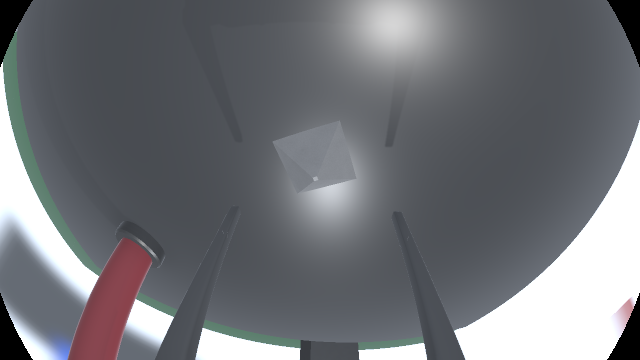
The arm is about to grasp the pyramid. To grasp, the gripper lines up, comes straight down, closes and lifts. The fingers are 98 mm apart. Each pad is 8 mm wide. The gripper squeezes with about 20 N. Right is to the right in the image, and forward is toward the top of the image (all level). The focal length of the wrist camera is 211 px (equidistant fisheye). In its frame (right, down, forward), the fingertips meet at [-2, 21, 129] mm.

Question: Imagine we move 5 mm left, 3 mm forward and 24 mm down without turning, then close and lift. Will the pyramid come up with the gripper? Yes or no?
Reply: No

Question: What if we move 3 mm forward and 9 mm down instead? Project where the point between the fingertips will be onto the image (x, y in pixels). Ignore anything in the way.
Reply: [316, 199]

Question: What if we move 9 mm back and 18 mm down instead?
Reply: [316, 205]
